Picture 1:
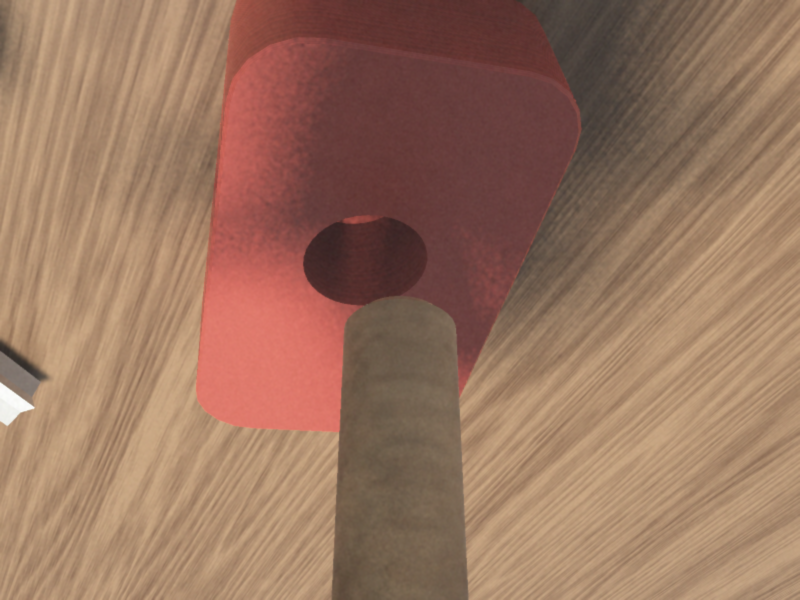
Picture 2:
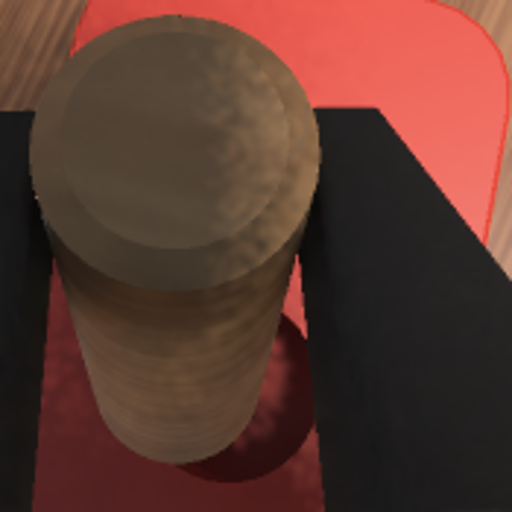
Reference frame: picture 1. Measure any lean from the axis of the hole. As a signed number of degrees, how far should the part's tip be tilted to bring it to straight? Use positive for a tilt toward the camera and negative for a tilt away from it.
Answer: -7°
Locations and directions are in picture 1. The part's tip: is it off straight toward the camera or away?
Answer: Toward, by 7°.
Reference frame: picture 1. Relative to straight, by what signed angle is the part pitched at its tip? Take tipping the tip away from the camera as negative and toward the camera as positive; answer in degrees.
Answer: +7°
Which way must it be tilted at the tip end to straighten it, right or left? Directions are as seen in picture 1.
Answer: left
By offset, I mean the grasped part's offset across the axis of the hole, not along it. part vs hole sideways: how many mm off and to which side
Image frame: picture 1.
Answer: 4.3 mm, right
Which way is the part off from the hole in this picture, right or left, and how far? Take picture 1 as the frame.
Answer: Right, 4.3 mm
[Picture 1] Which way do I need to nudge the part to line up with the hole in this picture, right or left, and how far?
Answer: Left, 4.3 mm
